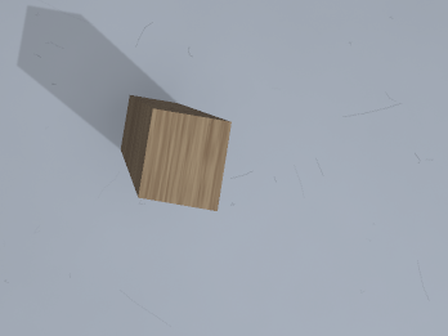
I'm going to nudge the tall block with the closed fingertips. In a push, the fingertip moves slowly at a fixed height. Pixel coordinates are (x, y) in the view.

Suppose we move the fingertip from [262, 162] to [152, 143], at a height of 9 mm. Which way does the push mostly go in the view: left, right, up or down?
left

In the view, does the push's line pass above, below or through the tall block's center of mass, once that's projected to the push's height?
Below it

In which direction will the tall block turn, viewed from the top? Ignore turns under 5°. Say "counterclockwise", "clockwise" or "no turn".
clockwise
